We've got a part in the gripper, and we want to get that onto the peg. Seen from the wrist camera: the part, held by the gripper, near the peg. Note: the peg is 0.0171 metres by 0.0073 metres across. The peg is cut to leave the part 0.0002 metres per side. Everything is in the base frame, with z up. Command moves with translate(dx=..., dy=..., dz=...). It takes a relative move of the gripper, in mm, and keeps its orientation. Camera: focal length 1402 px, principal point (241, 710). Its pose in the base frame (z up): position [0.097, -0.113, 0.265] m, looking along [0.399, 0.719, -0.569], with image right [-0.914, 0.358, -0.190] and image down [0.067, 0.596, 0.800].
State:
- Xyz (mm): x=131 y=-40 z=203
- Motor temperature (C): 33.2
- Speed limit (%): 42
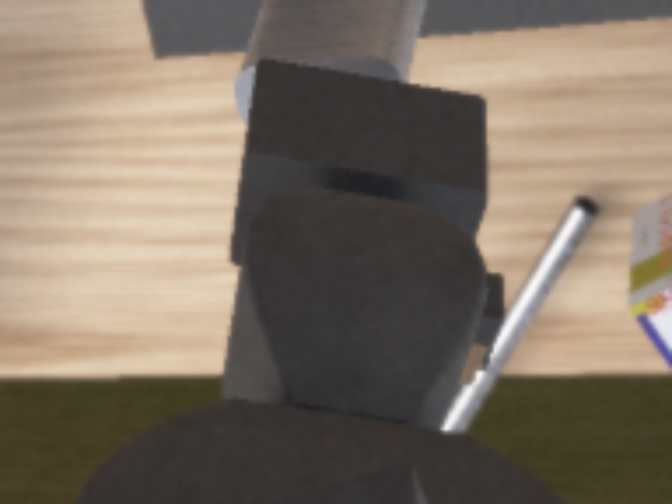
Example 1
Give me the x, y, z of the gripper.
x=131 y=-40 z=203
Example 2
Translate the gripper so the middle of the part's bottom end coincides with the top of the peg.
translate(dx=5, dy=-1, dz=-7)
